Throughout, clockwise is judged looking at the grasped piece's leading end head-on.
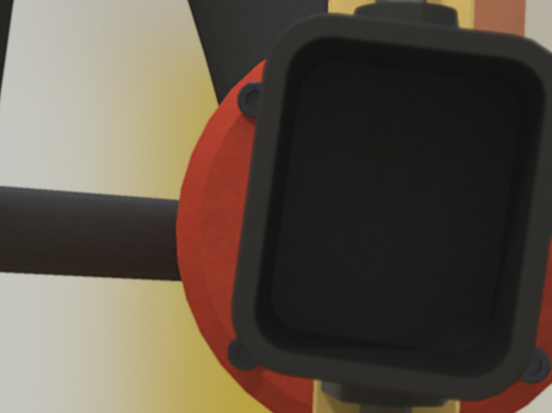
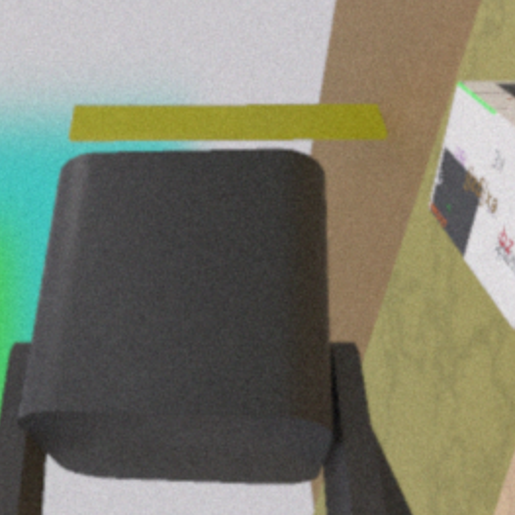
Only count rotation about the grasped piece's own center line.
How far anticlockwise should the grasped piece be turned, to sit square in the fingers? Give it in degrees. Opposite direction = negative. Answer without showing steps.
5.8
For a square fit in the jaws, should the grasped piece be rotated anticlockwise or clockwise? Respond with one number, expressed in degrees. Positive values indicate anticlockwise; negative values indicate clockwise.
5.8
